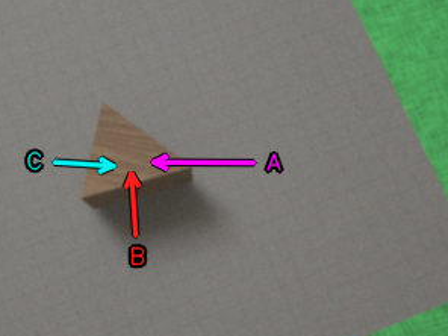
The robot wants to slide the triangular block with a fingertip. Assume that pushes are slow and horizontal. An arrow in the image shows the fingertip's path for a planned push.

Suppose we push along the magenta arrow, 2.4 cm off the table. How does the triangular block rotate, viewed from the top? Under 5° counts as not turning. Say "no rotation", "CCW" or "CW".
CW
